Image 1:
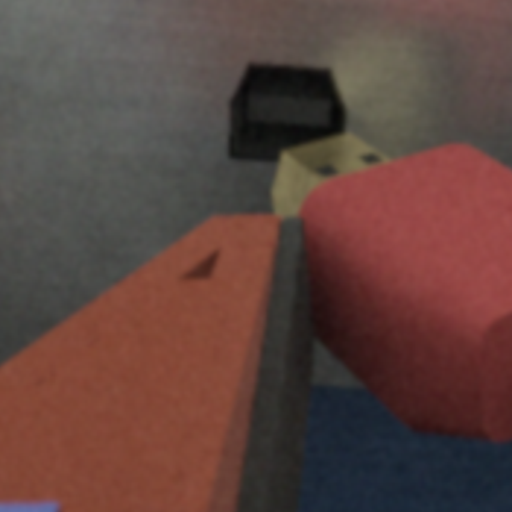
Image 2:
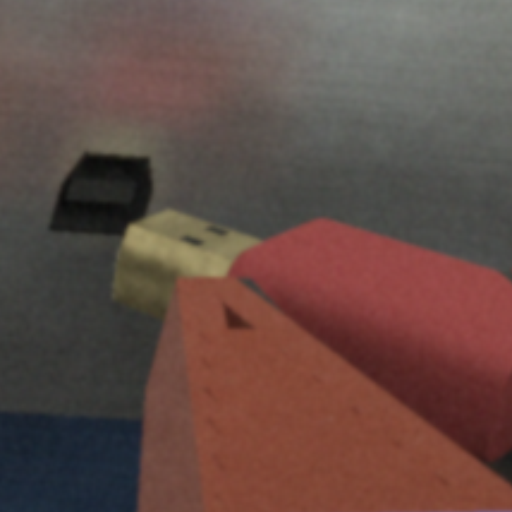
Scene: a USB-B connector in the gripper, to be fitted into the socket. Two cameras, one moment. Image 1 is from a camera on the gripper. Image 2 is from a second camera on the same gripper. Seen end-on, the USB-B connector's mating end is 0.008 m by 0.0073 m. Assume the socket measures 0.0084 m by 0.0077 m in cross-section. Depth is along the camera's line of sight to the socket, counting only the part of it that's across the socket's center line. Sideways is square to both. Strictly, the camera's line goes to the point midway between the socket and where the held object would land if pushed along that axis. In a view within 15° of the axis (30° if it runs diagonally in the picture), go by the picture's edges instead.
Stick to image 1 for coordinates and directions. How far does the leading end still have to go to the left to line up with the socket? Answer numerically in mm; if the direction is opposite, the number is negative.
3.3
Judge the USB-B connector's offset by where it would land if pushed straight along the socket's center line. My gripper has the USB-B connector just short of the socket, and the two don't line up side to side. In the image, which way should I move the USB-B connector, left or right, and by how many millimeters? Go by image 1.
Left, 3.3 mm
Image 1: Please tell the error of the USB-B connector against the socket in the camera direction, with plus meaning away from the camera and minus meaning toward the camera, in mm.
+3.4 mm
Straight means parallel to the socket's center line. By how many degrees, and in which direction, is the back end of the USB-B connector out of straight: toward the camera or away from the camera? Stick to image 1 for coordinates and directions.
11.0°, toward the camera
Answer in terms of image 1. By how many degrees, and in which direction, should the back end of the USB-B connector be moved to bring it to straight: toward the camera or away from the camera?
11.0°, away from the camera
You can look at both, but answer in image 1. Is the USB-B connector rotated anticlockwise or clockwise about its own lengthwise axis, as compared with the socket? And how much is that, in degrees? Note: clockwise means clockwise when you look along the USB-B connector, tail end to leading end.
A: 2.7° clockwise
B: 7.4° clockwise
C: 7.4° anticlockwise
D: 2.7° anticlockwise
C
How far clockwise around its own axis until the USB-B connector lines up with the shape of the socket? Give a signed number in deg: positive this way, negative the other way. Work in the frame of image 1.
7.4
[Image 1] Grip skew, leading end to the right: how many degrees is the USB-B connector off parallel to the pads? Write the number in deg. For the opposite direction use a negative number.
-30.0
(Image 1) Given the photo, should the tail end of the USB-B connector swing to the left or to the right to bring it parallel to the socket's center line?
left
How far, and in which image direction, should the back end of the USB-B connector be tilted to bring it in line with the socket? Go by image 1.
27.9° to the left
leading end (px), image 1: (319, 184)
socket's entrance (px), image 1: (288, 114)
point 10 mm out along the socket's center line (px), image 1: (276, 173)
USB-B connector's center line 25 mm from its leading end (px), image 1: (492, 316)
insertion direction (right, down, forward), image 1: [-0.02, -0.43, 0.90]
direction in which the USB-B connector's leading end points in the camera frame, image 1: [-0.51, -0.30, 0.81]
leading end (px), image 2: (142, 251)
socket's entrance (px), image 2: (104, 194)
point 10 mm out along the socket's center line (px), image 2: (152, 243)
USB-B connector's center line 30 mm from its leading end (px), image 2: (503, 386)
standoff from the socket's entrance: 4.2 mm
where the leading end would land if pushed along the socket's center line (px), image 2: (123, 231)
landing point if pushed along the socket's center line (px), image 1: (322, 159)
